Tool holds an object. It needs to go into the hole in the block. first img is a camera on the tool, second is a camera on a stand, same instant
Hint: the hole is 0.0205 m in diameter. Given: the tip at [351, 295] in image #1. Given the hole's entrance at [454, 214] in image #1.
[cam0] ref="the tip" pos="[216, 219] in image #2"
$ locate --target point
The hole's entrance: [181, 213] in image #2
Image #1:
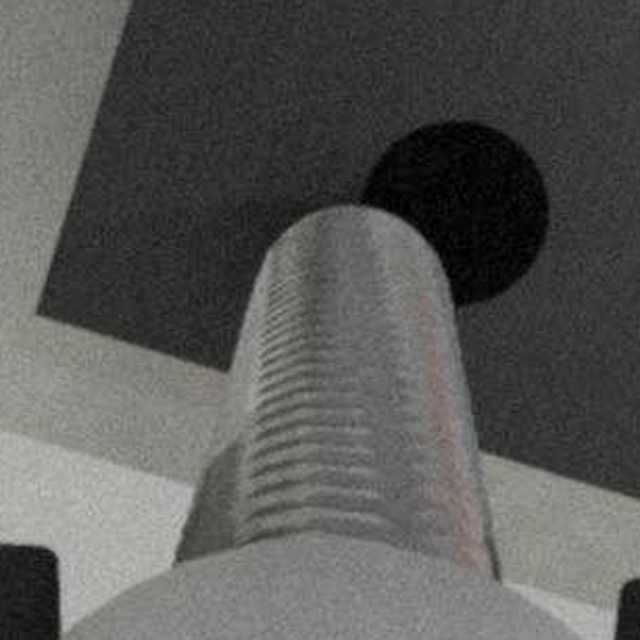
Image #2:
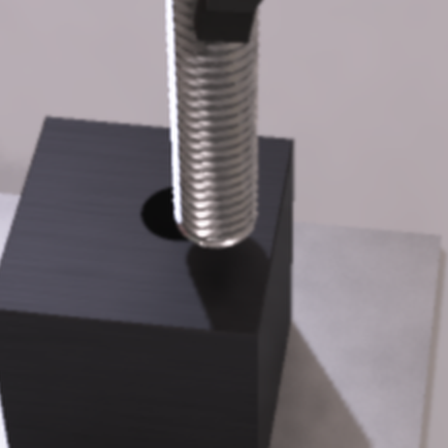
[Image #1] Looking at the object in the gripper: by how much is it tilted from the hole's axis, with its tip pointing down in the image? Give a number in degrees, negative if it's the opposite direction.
0
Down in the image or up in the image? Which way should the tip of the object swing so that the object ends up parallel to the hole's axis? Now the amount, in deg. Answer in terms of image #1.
0°
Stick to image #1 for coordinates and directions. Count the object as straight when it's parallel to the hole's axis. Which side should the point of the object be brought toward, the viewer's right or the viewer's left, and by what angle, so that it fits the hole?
The viewer's left, 4°
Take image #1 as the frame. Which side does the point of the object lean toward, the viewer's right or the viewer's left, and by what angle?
The viewer's right, 4°
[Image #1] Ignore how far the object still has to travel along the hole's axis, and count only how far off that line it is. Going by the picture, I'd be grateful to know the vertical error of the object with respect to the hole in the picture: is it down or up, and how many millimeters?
Down, 6.9 mm
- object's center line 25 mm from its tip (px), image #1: [348, 370]
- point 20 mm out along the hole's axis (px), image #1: [480, 259]
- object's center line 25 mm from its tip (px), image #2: [215, 146]
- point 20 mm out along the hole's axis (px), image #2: [178, 152]
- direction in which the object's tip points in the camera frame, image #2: [-0.03, 0.56, 0.83]
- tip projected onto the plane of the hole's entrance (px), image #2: [216, 240]
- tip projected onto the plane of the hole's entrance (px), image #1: [347, 278]
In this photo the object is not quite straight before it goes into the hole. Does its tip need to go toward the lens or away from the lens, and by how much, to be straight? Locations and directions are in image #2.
Toward the lens, 4°
